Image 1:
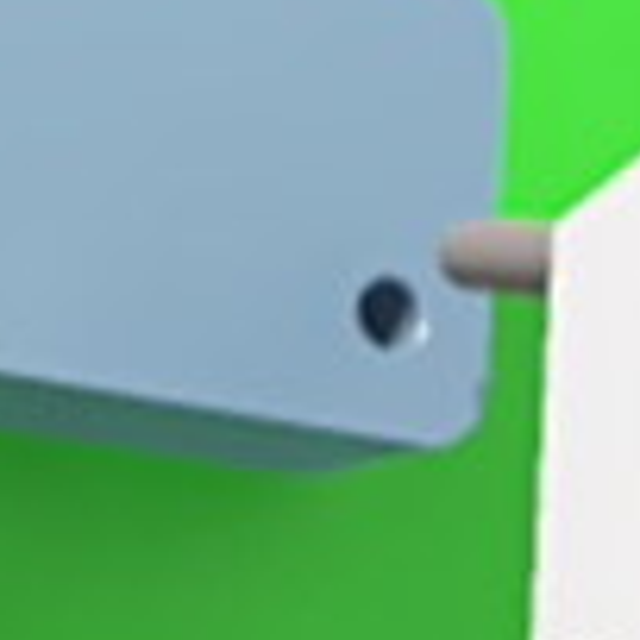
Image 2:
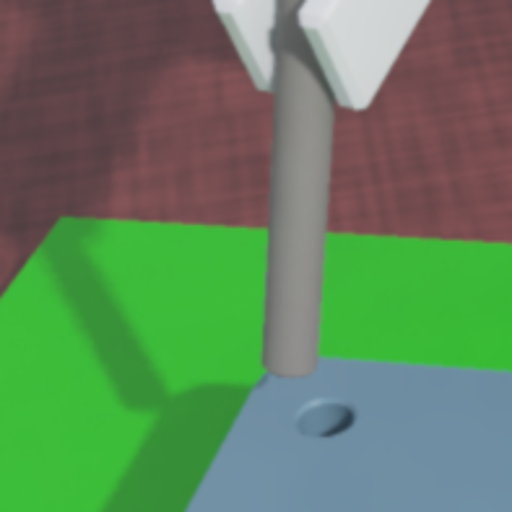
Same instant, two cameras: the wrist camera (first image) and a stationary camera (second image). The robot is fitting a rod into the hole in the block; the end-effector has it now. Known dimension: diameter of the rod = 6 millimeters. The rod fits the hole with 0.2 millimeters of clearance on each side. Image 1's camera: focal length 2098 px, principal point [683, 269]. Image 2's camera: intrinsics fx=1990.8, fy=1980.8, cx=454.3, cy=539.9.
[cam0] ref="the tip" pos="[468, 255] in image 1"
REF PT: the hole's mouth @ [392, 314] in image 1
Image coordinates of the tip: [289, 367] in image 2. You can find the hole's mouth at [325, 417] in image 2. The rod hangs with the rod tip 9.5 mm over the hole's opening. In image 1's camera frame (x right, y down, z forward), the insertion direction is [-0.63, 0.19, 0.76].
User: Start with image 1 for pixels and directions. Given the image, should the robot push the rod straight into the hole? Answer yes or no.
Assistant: No. Tilt the rod's back end 9° up in the image and 14° away from the camera, pivoting on its tip. Move the rod 2.7 mm down in the image and 3.0 mm towards the camera. Then slide it straight in.
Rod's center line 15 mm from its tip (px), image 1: [545, 260]
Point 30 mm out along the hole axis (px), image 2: [282, 185]
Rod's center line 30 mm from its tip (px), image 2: [304, 95]
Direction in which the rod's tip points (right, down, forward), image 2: [-0.09, 0.87, 0.49]
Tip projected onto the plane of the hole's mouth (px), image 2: [302, 436]
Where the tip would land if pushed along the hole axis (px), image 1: [409, 276]
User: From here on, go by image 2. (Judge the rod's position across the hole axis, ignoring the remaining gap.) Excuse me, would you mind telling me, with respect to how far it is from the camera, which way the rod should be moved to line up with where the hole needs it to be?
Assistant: Farther from the camera
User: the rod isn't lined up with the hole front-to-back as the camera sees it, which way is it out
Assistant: forward, toward the camera
